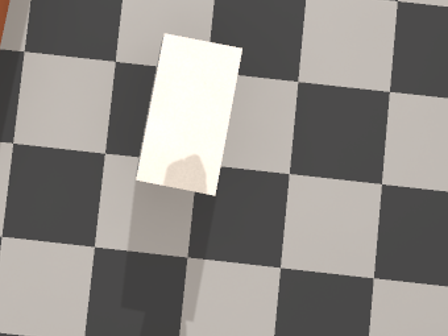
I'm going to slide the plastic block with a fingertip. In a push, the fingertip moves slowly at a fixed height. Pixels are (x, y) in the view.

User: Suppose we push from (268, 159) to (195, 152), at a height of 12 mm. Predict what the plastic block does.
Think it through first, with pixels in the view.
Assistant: In the view, it goes mostly left.
The center of mass is at (186, 113).
The push's line passes below the center of mass.
Pushing left, below the center of mass, turns it clockwise.
Answer: It slides, and turns clockwise by about 30° (seen from above).
